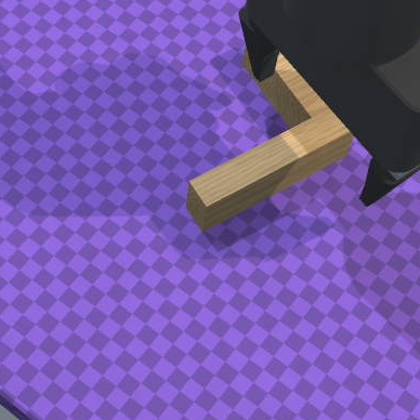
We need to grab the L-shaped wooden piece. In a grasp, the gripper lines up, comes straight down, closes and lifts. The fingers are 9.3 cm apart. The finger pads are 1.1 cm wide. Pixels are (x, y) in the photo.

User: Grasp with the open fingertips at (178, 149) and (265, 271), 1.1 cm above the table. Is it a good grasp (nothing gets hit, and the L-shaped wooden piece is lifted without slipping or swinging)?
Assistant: Yes
